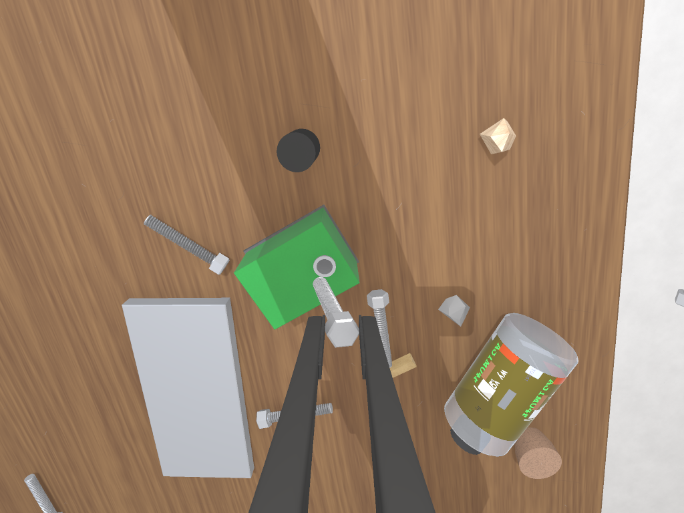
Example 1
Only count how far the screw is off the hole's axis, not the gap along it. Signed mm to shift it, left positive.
-1.8 mm

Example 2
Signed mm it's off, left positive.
1.8 mm

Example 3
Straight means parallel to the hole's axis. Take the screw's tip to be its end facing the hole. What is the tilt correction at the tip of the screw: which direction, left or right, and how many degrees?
Right, 12°

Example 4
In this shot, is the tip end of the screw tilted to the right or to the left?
It's tilted to the left.

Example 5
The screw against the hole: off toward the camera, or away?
away

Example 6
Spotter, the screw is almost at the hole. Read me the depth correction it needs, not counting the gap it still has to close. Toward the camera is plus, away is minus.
+3.1 mm

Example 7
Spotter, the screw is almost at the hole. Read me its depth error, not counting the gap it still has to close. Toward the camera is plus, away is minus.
-3.1 mm

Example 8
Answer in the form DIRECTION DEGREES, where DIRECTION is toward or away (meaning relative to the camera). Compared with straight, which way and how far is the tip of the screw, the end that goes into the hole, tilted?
away 2
